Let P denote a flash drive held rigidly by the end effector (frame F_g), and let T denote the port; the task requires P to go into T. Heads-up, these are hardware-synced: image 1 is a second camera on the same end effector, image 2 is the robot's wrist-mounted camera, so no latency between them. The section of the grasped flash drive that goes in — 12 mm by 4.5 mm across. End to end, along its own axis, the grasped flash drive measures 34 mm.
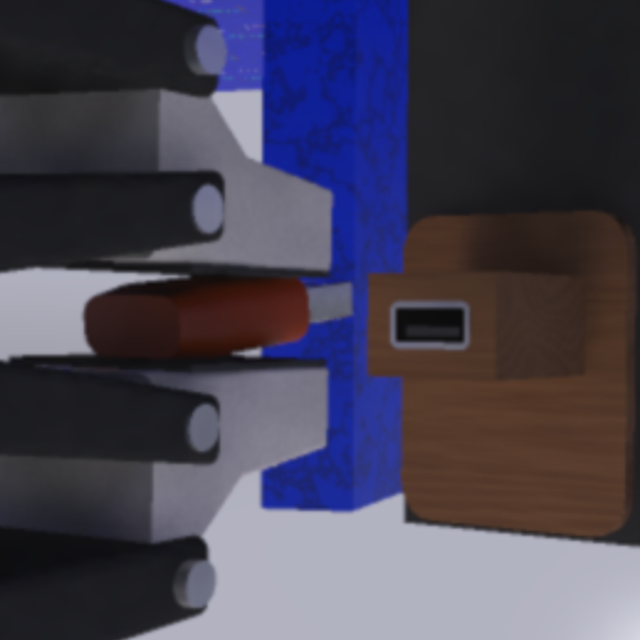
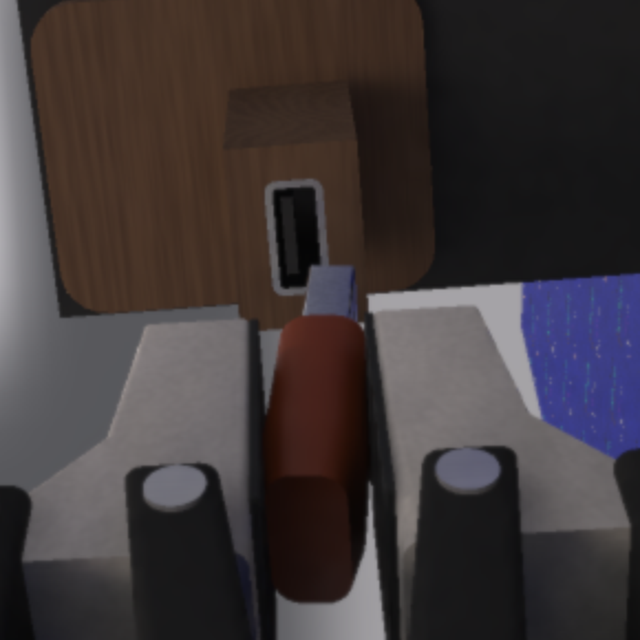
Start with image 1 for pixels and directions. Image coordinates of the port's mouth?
(429, 325)
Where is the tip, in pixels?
(313, 297)
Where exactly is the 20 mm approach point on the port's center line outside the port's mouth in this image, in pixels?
(337, 325)
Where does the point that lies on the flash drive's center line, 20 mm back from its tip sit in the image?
(213, 313)
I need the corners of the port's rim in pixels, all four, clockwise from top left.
(395, 307), (465, 308), (464, 343), (395, 341)
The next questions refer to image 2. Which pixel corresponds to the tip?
(335, 316)
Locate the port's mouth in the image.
(297, 237)
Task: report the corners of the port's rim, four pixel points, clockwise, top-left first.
(271, 189), (314, 185), (322, 285), (280, 288)
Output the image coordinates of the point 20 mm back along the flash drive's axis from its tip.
(321, 437)
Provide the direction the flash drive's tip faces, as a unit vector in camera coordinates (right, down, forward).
[0.10, -0.41, 0.91]
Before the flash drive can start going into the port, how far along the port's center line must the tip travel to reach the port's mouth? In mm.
23.9 mm
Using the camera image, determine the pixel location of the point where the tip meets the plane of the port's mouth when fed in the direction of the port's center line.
(327, 229)
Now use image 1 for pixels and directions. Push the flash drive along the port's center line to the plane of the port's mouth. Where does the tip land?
(425, 300)
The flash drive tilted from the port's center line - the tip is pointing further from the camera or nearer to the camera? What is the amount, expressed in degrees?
Further, 7 deg
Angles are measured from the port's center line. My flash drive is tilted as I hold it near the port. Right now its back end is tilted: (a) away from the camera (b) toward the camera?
b
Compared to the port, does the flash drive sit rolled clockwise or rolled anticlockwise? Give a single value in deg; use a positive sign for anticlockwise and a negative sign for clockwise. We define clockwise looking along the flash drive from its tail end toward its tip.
-1
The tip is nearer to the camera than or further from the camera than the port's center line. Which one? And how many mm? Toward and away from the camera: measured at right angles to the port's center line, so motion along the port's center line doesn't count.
Further, 0.8 mm
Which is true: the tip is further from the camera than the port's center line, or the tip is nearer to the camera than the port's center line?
Further
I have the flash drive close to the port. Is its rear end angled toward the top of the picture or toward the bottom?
Bottom
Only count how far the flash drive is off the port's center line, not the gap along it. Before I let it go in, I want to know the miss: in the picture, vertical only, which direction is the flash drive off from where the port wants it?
Up
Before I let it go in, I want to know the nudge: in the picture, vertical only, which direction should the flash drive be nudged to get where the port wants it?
Down
